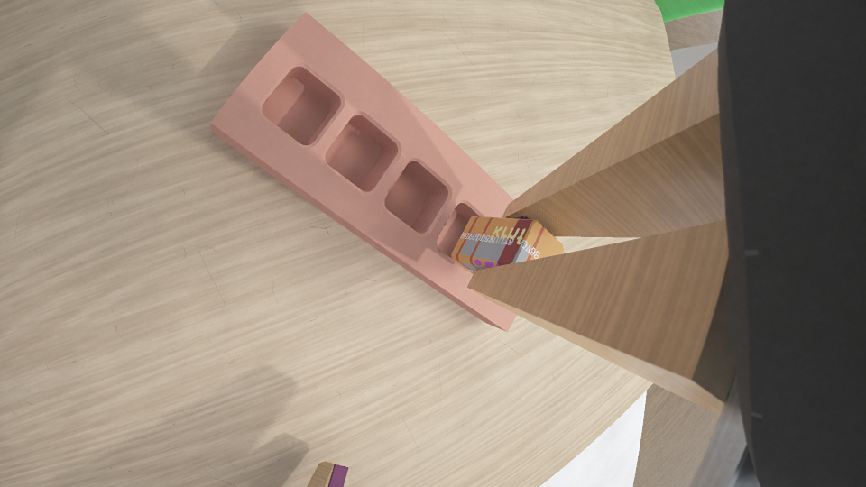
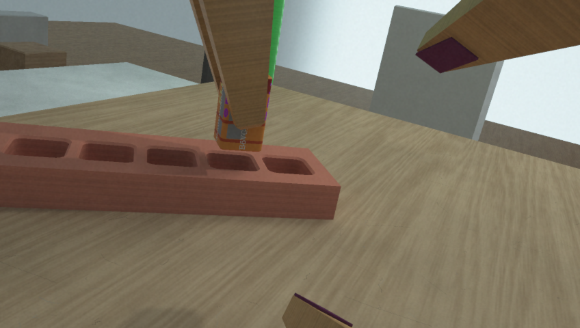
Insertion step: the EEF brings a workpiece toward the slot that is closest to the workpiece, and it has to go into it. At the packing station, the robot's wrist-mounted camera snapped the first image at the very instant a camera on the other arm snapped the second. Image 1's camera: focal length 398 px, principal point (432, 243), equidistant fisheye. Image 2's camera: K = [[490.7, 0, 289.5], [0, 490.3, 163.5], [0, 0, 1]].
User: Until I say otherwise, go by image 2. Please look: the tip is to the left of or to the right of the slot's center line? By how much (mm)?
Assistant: right, 1.3 mm
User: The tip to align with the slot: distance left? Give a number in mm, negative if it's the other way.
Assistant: 1.3
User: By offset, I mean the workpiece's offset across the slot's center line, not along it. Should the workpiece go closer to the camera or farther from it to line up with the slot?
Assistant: Farther
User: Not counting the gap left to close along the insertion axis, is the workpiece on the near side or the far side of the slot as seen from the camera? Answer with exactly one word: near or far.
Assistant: near
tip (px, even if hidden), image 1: (477, 247)
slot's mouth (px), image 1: (466, 236)
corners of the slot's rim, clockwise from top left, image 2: (205, 150), (249, 153), (259, 170), (211, 167)
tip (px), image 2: (236, 144)
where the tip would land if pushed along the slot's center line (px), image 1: (462, 245)
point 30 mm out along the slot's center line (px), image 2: (240, 100)
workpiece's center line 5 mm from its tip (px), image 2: (238, 134)
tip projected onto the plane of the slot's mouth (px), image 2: (234, 163)
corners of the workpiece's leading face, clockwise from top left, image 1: (472, 215), (501, 239), (481, 278), (450, 256)
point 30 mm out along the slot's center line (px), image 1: (515, 244)
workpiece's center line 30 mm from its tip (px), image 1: (530, 256)
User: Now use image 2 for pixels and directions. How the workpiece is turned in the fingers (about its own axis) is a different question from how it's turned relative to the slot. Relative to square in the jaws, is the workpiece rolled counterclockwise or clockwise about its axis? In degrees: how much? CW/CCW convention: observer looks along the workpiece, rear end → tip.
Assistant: 0°
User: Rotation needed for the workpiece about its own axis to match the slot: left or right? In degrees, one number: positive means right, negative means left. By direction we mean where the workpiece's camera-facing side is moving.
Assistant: -2
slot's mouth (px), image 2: (231, 160)
